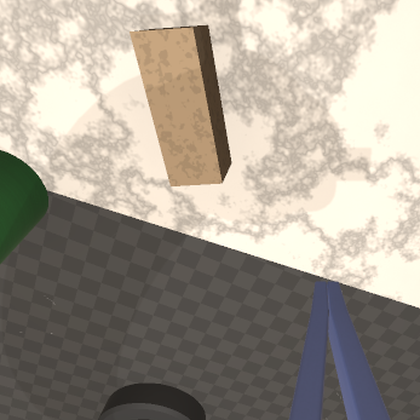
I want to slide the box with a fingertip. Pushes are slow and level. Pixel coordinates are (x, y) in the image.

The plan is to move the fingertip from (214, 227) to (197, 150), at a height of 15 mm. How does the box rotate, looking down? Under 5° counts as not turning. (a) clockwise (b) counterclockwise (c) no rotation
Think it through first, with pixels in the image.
In the image, it goes mostly up.
The center of mass is at (188, 108).
The push's line passes through the center of mass.
Pushing up, through the center of mass, slides it with almost no turn.
Answer: c
